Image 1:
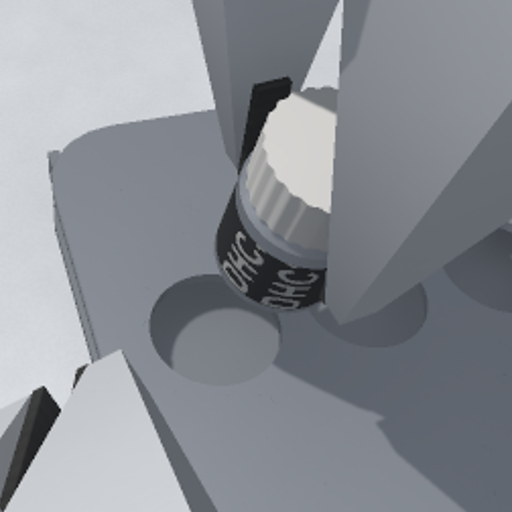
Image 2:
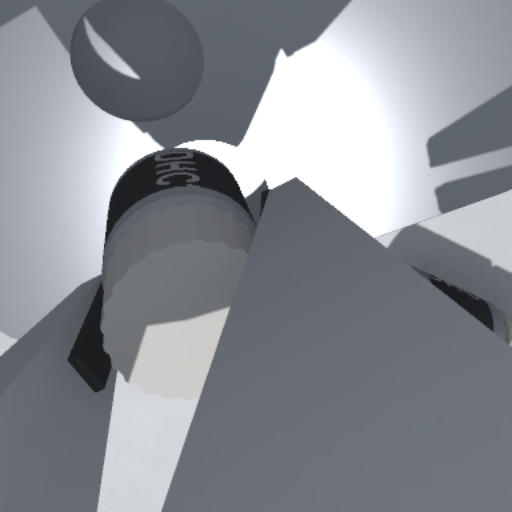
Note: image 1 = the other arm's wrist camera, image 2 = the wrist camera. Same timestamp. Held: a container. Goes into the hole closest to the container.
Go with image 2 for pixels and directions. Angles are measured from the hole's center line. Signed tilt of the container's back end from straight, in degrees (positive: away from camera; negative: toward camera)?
-8.7°

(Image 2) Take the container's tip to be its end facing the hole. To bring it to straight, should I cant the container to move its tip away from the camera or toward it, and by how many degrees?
Tip toward the camera, 8.7°

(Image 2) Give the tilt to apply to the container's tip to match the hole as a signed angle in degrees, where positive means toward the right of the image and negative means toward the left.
+10.2°

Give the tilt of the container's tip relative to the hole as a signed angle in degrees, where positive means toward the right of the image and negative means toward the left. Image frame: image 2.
-10.2°

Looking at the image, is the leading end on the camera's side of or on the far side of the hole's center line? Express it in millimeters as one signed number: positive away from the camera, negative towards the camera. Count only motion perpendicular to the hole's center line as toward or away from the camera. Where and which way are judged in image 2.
-8.1
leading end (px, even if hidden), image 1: [275, 257]
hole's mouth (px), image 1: [215, 327]
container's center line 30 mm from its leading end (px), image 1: [320, 178]
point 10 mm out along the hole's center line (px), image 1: [220, 299]
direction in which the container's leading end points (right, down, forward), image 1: [-0.15, 0.47, 0.87]
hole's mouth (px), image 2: [207, 196]
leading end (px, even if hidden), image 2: [176, 206]
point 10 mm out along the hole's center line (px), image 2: [202, 219]
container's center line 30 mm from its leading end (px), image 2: [188, 287]
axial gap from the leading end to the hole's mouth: 21.3 mm
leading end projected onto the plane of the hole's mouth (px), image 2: [190, 159]
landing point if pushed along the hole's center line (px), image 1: [259, 319]
